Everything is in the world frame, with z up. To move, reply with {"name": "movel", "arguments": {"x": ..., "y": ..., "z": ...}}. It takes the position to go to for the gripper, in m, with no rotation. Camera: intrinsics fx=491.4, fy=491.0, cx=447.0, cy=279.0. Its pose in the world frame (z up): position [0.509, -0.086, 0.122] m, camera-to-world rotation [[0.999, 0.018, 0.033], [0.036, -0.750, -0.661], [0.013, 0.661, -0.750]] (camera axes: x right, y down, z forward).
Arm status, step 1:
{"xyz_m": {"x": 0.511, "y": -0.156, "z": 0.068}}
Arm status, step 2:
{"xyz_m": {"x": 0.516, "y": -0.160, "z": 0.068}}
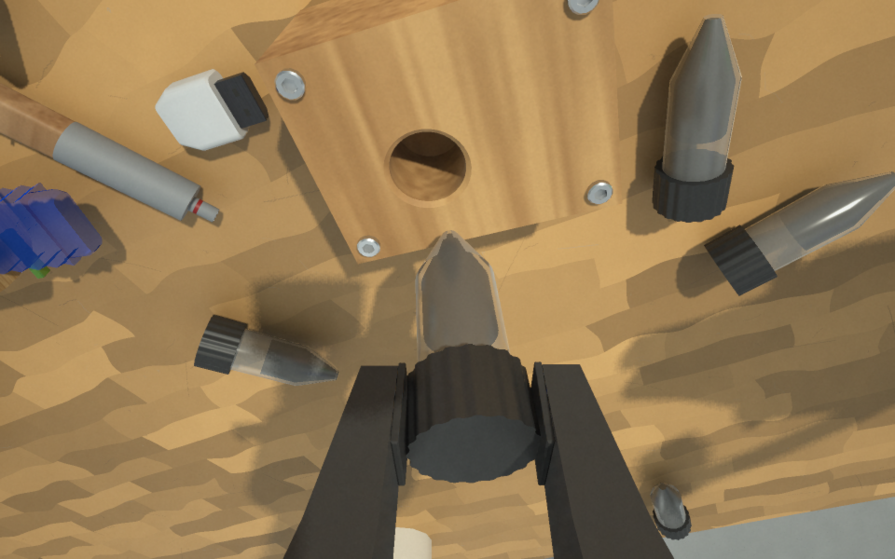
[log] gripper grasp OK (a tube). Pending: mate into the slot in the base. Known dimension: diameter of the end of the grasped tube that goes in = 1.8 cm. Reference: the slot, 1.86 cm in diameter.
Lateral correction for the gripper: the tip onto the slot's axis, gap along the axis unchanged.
{"name": "movel", "arguments": {"x": 0.510, "y": -0.145, "z": 0.068}}

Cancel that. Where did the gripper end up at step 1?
{"x": 0.511, "y": -0.156, "z": 0.068}

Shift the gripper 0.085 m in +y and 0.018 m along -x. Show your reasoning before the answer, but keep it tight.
Now at {"x": 0.516, "y": -0.160, "z": 0.068}
Move by {"x": -0.018, "y": 0.085, "z": 0.000}
x: 0.516 - 0.018 = 0.498
y: -0.160 + 0.085 = -0.075
z: 0.068 + 0.000 = 0.068
So: {"name": "movel", "arguments": {"x": 0.498, "y": -0.075, "z": 0.068}}
